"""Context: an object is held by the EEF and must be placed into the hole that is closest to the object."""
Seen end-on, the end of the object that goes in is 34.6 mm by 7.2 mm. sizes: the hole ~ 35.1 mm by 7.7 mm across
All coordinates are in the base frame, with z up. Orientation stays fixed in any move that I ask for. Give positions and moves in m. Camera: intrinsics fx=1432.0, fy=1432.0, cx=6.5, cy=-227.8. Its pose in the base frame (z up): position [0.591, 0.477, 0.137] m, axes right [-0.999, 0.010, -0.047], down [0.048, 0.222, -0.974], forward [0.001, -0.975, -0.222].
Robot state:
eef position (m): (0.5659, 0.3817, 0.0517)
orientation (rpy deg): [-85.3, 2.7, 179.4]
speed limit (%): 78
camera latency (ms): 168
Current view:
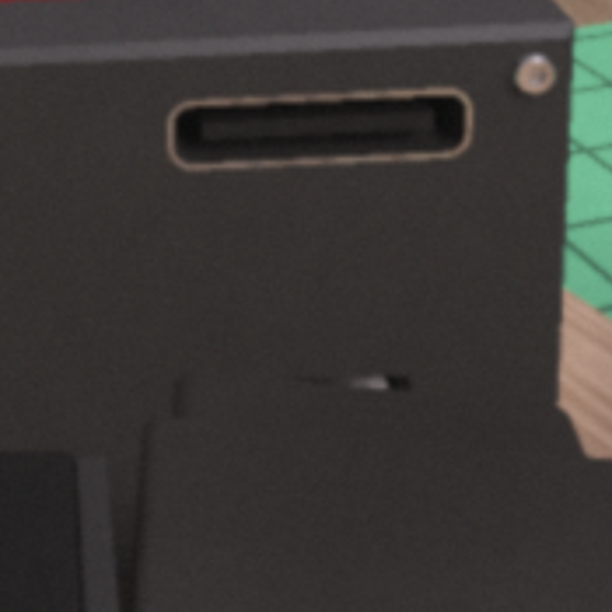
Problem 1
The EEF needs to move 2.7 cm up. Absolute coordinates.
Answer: (0.5659, 0.3817, 0.0787)

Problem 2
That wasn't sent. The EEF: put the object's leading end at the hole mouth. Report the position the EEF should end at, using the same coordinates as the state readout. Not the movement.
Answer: (0.5599, 0.3354, 0.0564)
